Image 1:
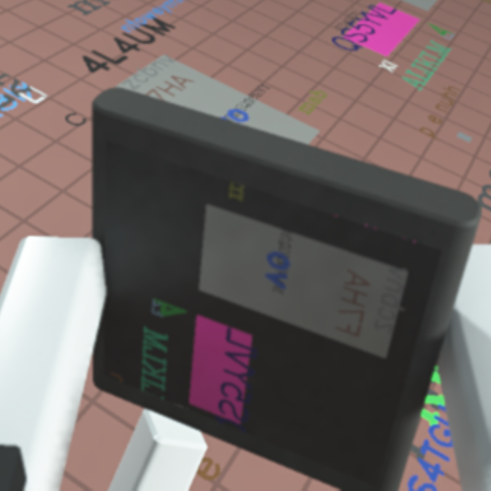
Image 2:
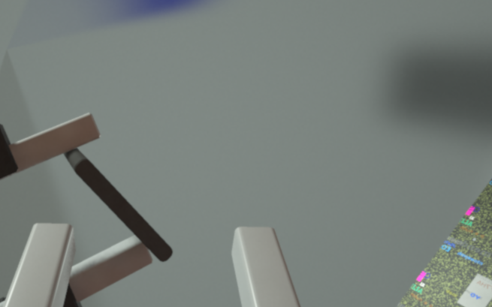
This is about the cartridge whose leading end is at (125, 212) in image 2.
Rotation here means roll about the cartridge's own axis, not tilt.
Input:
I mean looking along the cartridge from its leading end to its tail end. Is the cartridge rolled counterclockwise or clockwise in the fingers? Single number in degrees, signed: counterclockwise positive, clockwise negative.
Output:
20
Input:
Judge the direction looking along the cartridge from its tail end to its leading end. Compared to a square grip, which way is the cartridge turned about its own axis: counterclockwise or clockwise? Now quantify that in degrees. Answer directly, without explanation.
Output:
Clockwise, 20 deg
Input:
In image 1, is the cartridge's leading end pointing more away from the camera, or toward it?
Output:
Away
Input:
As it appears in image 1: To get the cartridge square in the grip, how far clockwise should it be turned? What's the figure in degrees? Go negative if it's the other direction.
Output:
-20
